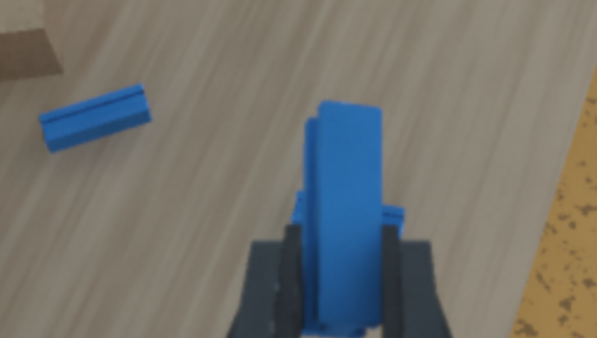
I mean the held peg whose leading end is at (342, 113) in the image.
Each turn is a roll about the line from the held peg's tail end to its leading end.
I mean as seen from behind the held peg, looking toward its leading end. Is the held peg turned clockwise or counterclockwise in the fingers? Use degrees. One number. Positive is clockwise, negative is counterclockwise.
+19
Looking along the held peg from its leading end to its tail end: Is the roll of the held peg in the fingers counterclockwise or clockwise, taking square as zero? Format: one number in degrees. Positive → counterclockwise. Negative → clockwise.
+19
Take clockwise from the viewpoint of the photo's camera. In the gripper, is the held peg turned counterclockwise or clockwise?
clockwise
